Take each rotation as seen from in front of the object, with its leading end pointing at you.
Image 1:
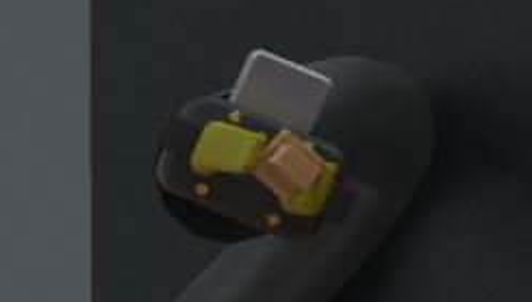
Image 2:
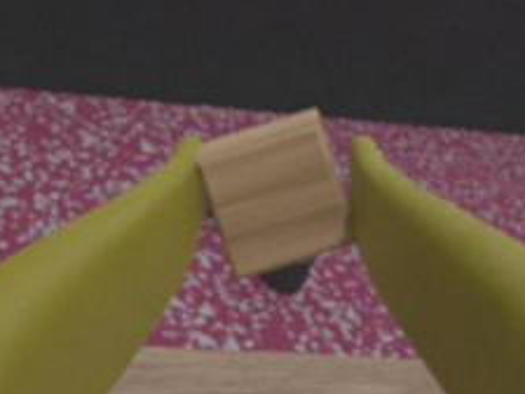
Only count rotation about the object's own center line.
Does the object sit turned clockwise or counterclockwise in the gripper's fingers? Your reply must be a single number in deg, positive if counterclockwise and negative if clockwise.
-18
